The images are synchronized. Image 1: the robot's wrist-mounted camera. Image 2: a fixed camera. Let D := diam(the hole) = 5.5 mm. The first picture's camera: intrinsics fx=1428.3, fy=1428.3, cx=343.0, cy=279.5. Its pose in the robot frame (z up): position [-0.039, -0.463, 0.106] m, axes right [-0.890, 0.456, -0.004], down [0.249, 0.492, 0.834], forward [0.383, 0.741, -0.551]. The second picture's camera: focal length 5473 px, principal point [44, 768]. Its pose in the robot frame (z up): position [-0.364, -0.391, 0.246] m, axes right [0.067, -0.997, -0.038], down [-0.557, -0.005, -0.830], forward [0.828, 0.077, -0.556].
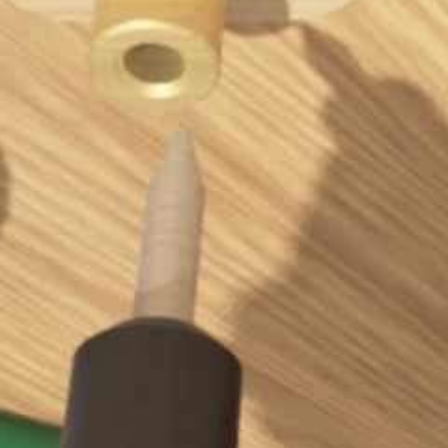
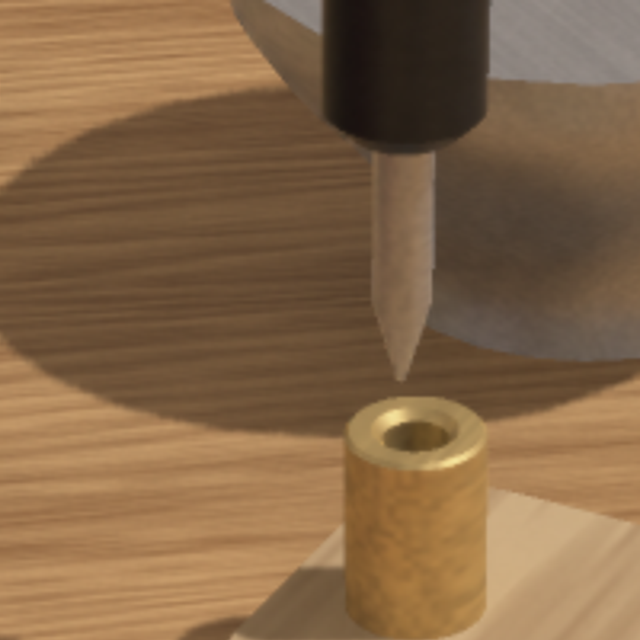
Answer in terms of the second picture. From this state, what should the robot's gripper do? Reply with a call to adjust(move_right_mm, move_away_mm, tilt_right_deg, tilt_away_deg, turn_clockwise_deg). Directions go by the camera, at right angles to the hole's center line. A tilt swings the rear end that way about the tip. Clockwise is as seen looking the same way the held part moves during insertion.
adjust(1.2, 2.8, -1, 0, 0)
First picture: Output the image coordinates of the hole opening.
[153, 70]
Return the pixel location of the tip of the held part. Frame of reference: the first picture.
[183, 124]
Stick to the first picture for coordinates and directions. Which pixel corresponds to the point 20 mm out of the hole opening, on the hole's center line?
[134, 259]
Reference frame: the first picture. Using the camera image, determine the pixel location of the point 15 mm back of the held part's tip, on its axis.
[168, 269]
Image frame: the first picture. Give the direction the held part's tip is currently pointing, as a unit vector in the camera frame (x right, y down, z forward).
[0.02, -0.83, 0.56]
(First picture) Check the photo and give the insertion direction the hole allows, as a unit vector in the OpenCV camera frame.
[0.00, -0.83, 0.55]
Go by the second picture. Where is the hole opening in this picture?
[415, 429]
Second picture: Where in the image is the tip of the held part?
[400, 379]
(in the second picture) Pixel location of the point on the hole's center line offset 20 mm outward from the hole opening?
[415, 210]
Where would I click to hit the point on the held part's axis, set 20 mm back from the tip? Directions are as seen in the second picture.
[404, 155]
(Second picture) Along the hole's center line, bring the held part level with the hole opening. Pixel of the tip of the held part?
[400, 447]
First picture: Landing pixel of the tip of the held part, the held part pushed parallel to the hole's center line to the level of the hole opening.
[187, 68]
